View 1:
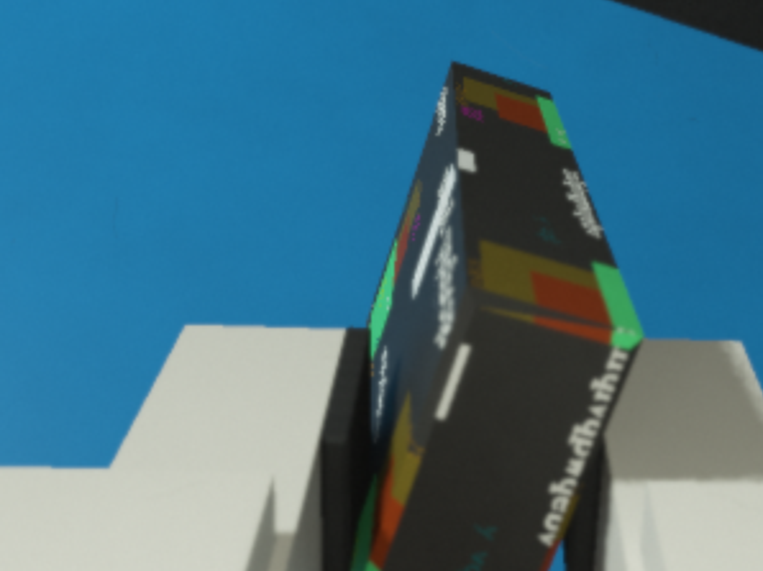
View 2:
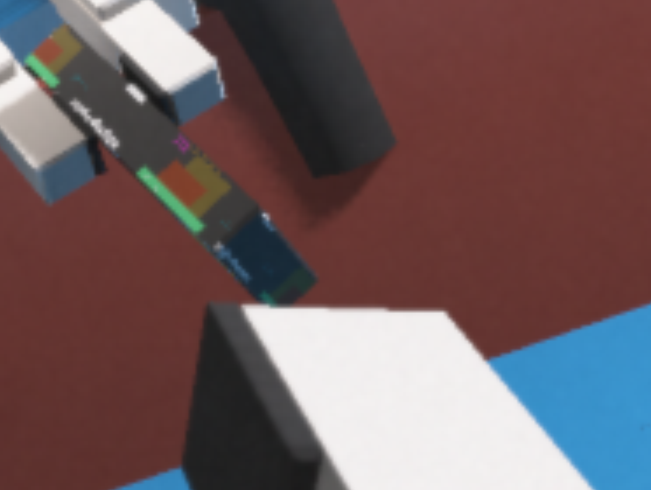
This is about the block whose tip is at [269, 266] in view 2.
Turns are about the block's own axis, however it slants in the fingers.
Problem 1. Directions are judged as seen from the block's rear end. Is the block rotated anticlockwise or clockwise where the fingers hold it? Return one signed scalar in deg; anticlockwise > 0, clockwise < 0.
-16.1

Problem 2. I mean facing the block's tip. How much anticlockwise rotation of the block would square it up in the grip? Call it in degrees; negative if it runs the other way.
-16.1
